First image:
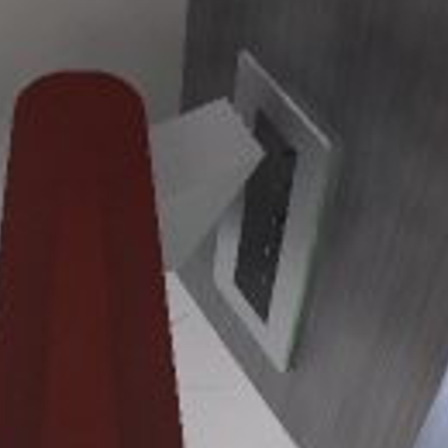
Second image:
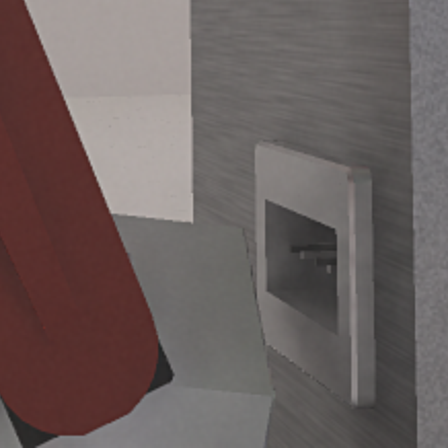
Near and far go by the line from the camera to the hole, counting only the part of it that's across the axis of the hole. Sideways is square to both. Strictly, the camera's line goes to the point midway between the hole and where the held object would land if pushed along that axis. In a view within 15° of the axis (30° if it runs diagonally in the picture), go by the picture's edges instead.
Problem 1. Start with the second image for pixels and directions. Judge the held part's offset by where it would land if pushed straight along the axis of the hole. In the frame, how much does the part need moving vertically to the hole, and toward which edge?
7.5 mm, toward the top edge
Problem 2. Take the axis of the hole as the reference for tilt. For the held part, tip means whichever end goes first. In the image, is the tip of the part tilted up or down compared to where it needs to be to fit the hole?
down
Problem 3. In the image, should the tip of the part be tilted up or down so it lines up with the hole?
up
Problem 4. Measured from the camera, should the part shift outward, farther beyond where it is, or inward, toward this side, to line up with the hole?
Inward
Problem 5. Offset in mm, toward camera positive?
-2.2 mm
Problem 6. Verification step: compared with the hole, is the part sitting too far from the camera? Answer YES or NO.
YES
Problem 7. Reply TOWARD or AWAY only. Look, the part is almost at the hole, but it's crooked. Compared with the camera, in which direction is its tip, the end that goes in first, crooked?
TOWARD
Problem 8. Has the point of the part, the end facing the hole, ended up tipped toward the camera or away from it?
Toward the camera
